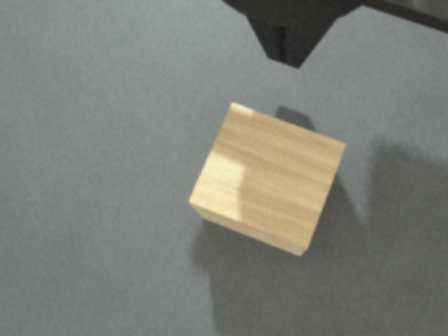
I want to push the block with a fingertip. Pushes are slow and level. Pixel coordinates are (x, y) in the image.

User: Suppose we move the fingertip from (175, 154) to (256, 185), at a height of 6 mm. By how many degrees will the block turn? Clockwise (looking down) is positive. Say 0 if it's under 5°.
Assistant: 0
